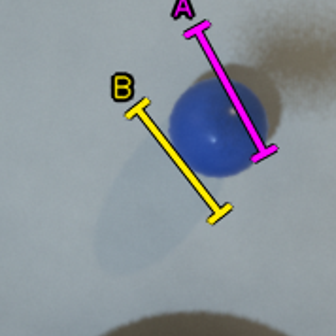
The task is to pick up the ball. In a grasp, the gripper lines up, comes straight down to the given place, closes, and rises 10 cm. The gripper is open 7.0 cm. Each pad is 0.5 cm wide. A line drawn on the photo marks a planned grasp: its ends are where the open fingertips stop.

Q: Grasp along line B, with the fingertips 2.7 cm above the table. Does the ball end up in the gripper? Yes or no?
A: No
